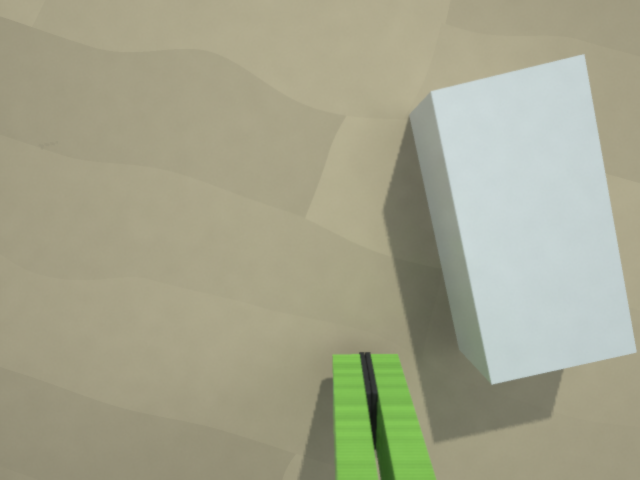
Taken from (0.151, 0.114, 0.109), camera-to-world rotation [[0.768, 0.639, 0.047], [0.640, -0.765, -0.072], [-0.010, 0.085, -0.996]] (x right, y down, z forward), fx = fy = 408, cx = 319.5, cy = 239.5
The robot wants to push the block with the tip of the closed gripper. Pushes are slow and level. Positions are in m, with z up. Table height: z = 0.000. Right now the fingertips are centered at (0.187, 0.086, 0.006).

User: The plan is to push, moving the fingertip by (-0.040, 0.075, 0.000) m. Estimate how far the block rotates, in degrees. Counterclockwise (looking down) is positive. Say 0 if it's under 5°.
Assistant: -18
